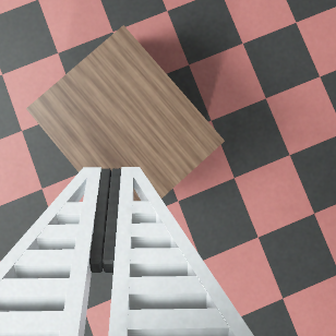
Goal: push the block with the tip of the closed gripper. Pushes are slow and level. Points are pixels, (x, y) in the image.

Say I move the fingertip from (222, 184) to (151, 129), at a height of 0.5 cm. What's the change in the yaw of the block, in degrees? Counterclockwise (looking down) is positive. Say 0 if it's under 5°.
0
